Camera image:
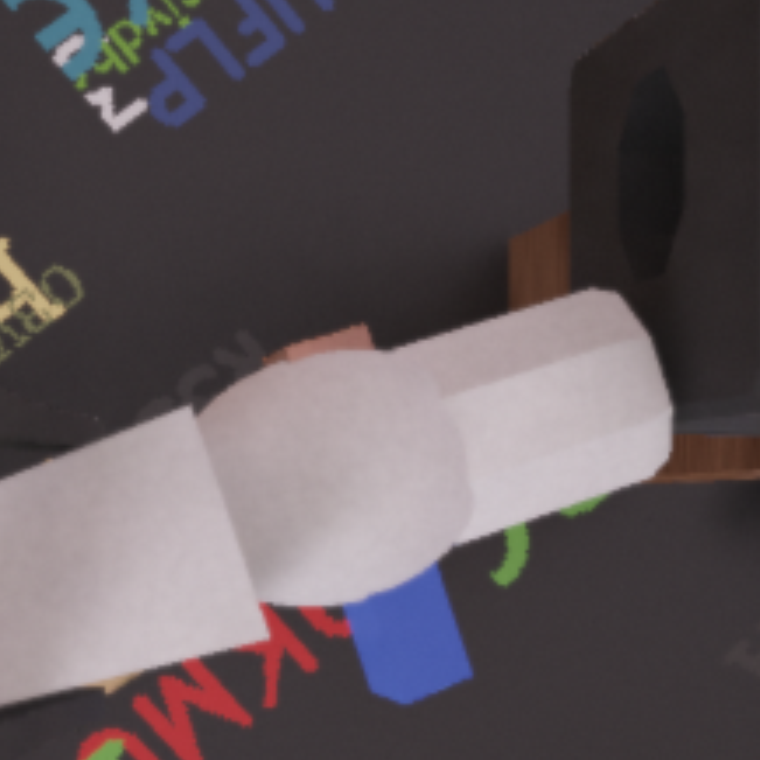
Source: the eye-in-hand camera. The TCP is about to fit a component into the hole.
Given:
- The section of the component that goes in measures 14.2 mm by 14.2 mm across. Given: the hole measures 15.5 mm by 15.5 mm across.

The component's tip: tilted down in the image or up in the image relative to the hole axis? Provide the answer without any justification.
up
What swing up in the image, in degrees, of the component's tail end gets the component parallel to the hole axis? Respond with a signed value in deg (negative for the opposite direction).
18
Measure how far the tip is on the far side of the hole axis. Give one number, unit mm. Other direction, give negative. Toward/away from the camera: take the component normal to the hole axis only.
-4
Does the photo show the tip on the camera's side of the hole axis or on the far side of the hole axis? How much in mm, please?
4 mm to the camera's side
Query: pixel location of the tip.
(632, 378)
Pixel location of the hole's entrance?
(649, 176)
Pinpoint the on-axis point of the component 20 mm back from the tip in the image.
(377, 461)
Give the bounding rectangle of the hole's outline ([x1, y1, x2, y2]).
[617, 67, 685, 282]
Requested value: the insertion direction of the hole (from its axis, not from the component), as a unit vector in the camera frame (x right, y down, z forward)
[0.93, 0.00, 0.37]
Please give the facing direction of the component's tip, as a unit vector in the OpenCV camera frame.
[0.88, -0.32, 0.36]
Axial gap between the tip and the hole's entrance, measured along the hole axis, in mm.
2 mm
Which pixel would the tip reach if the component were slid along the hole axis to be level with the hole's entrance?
(659, 378)
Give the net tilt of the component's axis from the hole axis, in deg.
19
